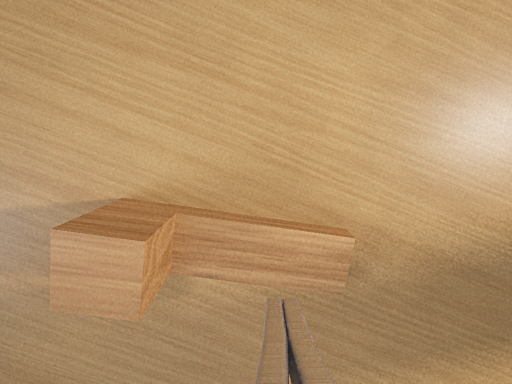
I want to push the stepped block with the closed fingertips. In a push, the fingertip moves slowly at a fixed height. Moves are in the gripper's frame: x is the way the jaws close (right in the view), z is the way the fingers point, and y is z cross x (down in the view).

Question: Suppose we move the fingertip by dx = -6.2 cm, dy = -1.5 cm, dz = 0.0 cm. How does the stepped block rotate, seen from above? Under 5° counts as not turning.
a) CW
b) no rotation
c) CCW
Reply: b
